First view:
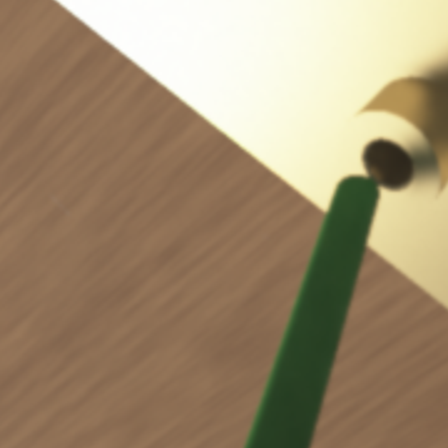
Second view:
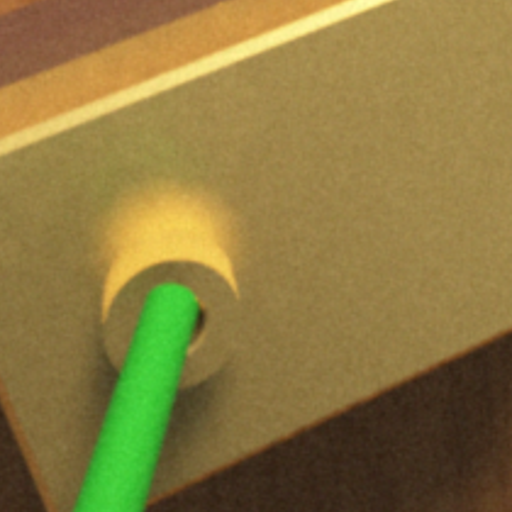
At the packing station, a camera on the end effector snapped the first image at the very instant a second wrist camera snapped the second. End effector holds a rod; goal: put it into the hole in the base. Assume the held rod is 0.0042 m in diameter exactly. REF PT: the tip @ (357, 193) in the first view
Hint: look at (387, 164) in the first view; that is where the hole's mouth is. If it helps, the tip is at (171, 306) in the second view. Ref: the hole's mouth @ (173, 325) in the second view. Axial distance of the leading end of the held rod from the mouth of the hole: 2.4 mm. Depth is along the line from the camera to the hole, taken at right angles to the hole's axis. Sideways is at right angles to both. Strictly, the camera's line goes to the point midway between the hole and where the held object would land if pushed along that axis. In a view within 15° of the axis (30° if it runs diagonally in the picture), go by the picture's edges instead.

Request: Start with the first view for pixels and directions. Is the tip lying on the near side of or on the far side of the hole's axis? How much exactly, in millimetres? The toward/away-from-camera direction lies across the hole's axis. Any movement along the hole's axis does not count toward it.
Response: far side, 2.6 mm
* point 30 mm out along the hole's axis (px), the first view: (155, 422)
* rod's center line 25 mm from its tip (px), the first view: (282, 432)
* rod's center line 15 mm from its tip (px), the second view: (126, 454)
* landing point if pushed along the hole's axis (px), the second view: (170, 294)
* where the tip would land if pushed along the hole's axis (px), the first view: (371, 178)
